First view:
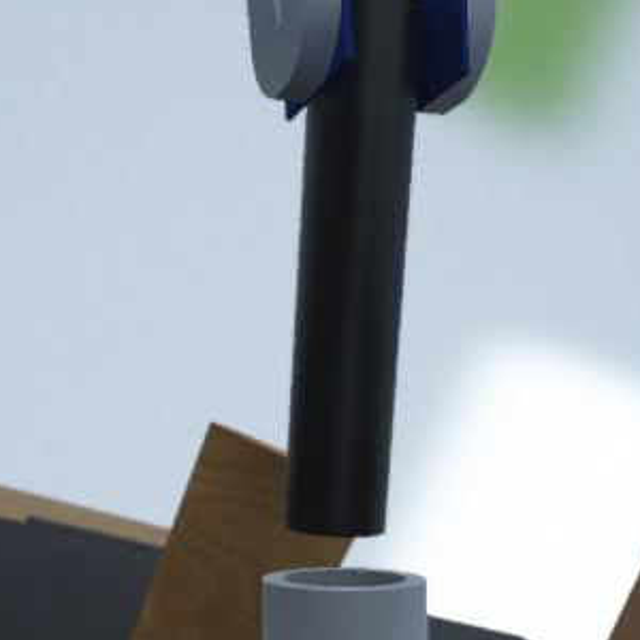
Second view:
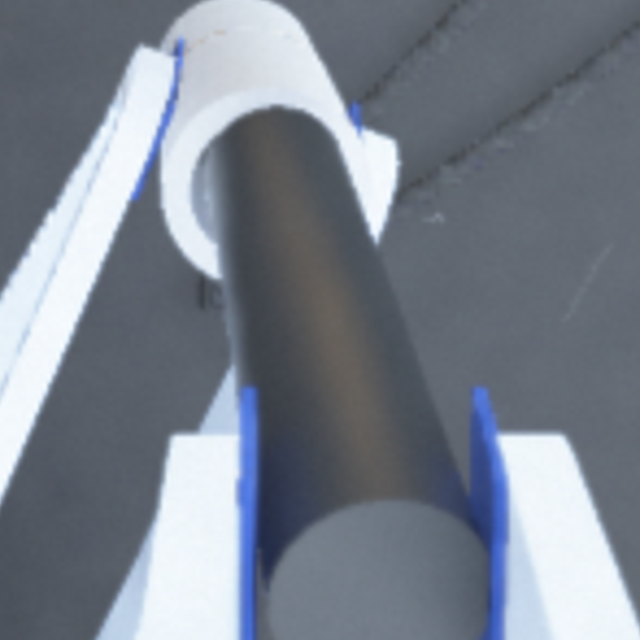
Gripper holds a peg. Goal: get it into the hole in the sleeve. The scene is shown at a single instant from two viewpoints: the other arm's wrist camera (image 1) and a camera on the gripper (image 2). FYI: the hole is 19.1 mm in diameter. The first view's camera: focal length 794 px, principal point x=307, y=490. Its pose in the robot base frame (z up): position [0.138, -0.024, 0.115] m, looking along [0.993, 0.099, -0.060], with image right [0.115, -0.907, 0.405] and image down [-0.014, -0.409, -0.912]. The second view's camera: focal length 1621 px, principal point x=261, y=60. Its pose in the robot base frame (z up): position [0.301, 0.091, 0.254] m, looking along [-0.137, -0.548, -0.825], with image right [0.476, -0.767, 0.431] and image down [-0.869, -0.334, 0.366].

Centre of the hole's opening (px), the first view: x=344, y=577
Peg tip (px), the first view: x=334, y=527
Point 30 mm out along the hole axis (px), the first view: x=344, y=383
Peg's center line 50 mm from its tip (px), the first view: x=355, y=203
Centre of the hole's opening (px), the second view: x=267, y=190
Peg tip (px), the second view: x=275, y=171
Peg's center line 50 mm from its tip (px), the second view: x=331, y=394
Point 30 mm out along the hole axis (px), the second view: x=290, y=274
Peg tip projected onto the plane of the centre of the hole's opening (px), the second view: x=270, y=153
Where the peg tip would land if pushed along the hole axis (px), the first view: x=334, y=574
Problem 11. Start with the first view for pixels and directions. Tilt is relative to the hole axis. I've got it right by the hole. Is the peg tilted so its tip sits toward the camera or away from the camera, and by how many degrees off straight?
Tip away from the camera, 6°
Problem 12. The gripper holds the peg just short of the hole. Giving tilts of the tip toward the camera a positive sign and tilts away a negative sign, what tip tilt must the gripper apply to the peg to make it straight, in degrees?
+6°
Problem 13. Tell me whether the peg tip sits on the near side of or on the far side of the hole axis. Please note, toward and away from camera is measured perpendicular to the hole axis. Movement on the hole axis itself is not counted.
Far side
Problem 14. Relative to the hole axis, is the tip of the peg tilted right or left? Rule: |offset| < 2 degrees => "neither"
Left
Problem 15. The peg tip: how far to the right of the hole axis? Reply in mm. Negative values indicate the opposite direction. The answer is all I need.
-2
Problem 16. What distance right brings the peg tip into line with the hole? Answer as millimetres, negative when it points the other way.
2
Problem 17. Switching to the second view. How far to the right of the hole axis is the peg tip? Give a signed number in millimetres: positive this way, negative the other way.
1
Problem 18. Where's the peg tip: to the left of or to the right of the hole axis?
Right
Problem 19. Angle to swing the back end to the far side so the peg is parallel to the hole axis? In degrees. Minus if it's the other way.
-7
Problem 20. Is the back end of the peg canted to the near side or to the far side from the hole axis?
Far side
